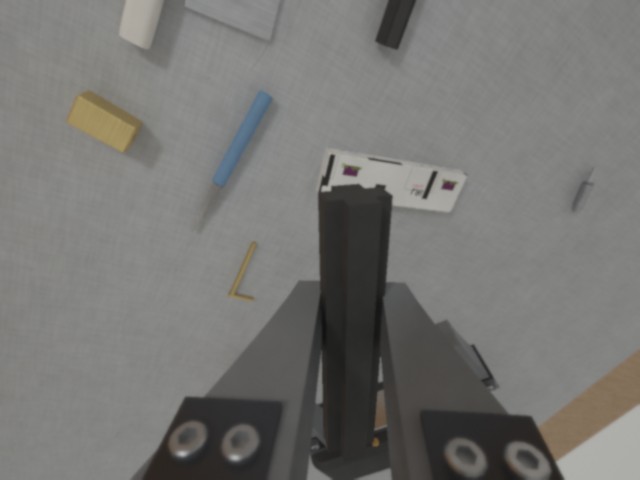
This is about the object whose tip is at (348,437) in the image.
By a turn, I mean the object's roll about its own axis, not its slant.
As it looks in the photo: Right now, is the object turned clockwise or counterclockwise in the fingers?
Counterclockwise
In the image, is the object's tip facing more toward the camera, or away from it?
Away
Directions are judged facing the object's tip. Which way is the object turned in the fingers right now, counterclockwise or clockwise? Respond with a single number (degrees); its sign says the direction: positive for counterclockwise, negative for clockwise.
-17
